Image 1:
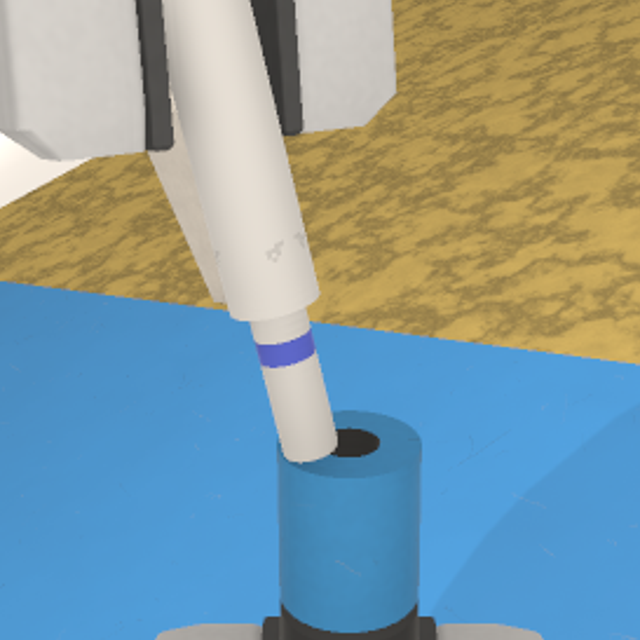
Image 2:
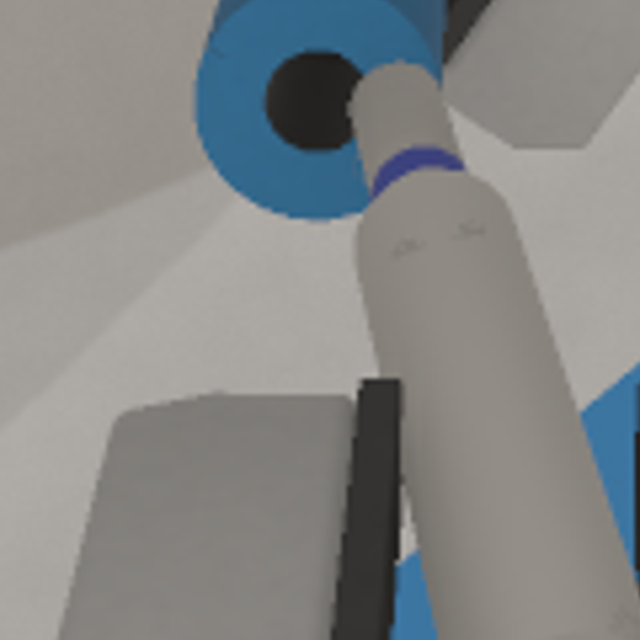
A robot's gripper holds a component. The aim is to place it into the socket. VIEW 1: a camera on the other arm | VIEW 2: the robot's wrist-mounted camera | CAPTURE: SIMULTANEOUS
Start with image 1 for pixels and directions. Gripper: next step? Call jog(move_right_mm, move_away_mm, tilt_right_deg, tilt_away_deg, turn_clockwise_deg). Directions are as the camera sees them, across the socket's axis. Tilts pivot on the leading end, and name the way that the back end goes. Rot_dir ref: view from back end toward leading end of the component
jog(2.6, 1.8, 12, -2, 0)
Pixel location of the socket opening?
(349, 442)
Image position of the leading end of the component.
(311, 449)
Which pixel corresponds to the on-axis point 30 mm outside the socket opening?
(349, 5)
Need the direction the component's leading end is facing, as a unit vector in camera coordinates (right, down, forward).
[0.22, 0.94, 0.25]
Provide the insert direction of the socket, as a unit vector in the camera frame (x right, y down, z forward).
[0.00, 0.96, 0.28]
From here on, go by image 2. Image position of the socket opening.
(317, 101)
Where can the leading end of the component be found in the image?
(395, 102)
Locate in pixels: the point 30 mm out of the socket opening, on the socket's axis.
(258, 462)
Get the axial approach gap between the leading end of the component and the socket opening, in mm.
0 mm
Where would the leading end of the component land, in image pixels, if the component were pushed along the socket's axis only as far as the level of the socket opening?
(396, 98)
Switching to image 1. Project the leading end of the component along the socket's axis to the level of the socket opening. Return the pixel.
(311, 455)
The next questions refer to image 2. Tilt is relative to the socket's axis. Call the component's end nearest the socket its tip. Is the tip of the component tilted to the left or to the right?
The tip is tilted to the left.
